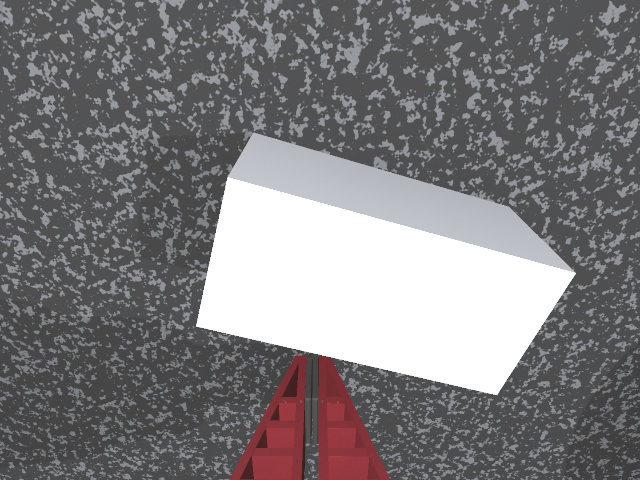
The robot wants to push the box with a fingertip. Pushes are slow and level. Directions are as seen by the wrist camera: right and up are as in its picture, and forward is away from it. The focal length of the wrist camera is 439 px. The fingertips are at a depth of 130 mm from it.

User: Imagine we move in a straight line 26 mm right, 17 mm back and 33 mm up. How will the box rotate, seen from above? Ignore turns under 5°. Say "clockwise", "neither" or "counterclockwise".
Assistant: counterclockwise
